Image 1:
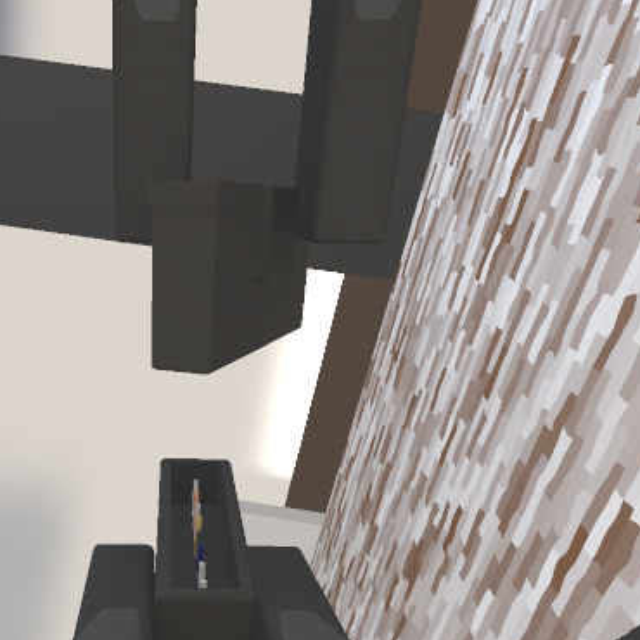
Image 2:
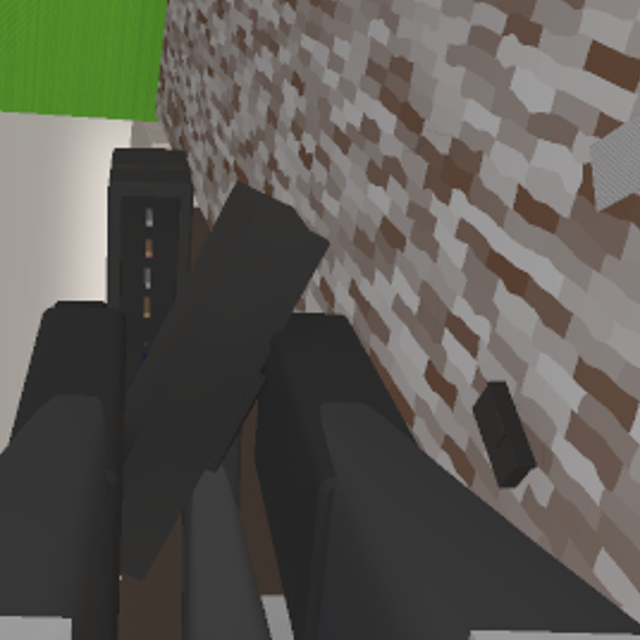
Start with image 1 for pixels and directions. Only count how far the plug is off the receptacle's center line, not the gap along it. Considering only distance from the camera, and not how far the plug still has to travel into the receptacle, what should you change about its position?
Move it closer to the camera
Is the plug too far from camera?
Yes
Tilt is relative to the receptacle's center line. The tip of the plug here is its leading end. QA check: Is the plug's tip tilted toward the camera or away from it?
The tip is tilted 2.4° toward the camera.
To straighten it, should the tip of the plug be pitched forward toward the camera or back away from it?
The tip should be pitched back away from the camera.
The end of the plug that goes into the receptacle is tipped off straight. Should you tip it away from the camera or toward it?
away
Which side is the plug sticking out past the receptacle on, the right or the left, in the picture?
right
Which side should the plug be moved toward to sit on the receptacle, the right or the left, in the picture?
left
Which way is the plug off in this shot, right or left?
It's off to the right.
